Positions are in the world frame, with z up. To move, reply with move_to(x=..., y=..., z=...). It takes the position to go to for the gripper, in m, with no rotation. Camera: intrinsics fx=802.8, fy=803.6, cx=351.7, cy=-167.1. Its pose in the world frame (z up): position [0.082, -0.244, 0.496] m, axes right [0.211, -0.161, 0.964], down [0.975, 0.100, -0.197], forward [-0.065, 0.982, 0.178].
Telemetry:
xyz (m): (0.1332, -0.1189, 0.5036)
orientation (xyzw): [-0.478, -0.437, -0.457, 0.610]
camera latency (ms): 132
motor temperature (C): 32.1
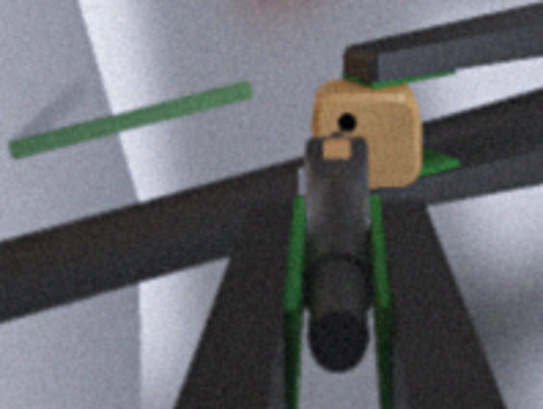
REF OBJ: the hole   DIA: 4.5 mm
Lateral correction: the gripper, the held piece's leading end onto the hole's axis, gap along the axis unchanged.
move_to(x=0.1339, y=-0.1192, z=0.5059)
